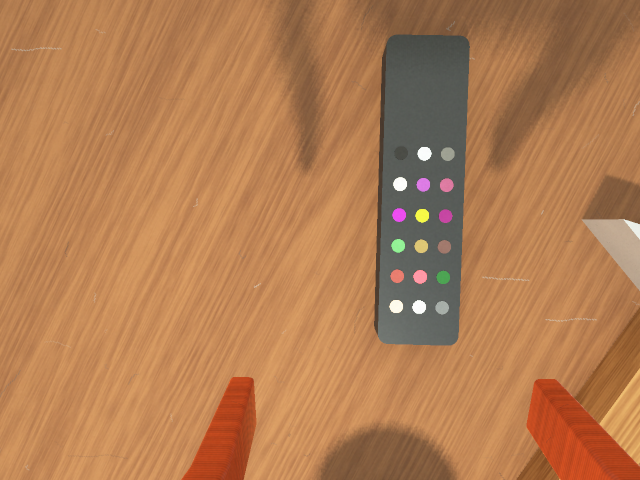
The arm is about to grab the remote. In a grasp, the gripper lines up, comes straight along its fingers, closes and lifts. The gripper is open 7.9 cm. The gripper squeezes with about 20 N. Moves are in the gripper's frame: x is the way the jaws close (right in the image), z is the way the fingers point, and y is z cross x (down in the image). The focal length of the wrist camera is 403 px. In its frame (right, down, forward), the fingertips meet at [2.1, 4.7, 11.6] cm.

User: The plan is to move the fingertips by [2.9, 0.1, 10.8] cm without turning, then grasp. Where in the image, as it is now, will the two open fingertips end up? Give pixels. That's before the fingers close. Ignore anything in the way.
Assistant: [342, 268] and [488, 269]

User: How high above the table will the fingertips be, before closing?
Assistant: 0.9 cm

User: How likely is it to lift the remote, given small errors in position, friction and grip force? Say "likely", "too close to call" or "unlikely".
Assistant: likely

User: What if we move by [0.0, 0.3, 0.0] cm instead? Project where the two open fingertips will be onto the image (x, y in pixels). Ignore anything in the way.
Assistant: [255, 409] and [528, 412]

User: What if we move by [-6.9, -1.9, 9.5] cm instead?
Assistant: [147, 240] and [304, 241]

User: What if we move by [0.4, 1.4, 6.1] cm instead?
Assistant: [288, 334] and [466, 335]

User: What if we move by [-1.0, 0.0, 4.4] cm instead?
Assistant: [249, 326] and [451, 327]

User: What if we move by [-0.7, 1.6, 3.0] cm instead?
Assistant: [252, 384] and [465, 385]

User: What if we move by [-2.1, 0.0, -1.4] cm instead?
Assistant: [165, 439] and [474, 442]
